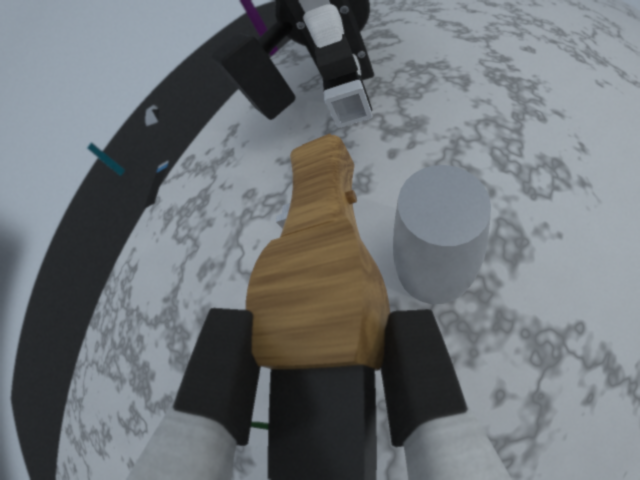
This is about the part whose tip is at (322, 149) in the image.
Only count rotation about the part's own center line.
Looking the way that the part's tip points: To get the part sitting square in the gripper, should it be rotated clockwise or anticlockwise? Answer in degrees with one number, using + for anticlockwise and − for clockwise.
-26

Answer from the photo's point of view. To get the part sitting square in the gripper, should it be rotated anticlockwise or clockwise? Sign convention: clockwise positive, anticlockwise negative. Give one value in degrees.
+26
